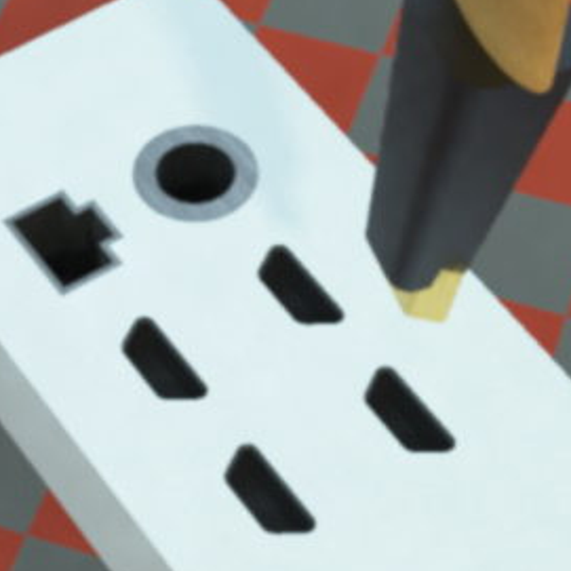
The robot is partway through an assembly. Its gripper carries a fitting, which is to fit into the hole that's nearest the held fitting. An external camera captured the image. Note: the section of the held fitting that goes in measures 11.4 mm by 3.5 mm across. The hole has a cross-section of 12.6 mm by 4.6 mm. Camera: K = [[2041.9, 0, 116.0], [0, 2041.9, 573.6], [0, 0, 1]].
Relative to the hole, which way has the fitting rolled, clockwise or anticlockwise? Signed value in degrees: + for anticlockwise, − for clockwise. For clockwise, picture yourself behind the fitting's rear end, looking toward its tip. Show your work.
Across its tip, its midline runs from (389, 287) to (420, 278)
Matched to the hole, that would run from (391, 289) to (418, 275)
So it's rolled about 11° clockwise
So: -11
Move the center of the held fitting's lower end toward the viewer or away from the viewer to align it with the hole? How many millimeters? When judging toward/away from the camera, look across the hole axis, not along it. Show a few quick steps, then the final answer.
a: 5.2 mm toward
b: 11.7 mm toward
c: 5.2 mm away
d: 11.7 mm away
Tip at (405, 282), hole at (404, 414)
Gap along the axis ≈ 29.8 mm
Pushed straight in, it lands at (380, 450)
Its miss has a component of 38.8 px toward the viewer
Scale that way ≈ 7.53 px/mm
Offset = 38.8 / 7.53 = 5.2 mm
So: c
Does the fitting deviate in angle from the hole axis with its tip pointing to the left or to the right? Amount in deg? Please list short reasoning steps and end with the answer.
Tip at (405, 282)
30 mm back along its center line: (475, 80)
If it were straight, that would be at (437, 63)
The difference has a component of 40.6 px to the right
At about 11.96 px/mm, that's 40.6 / 11.96 = 3.4 mm
Its rear end leans asin(3.4 / 30) = 7° that way, so its tip points to the left
So: Left, 7 degrees
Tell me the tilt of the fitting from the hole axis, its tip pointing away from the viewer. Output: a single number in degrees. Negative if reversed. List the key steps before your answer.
Tip at (405, 282)
30 mm back along its center line: (475, 80)
If it were straight, that would be at (437, 63)
The difference has a component of 10.4 px toward the viewer
At about 8.85 px/mm, that's 10.4 / 8.85 = 1.2 mm
Its rear end leans asin(1.2 / 30) = 2° that way, so its tip points away from the viewer
So: 2
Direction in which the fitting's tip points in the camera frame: [-0.07, 0.44, 0.89]
